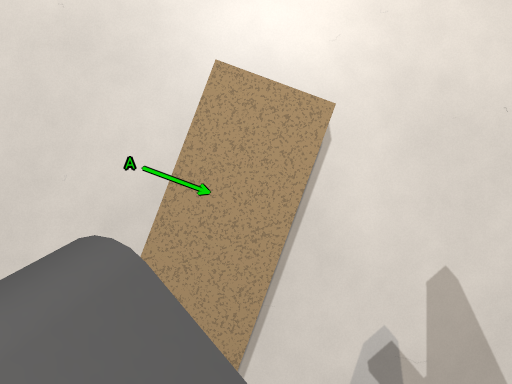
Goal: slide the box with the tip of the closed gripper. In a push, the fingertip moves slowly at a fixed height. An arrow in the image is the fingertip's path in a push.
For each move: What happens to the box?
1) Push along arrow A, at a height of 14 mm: It slides, and turns clockwise by about 15° (seen from above).
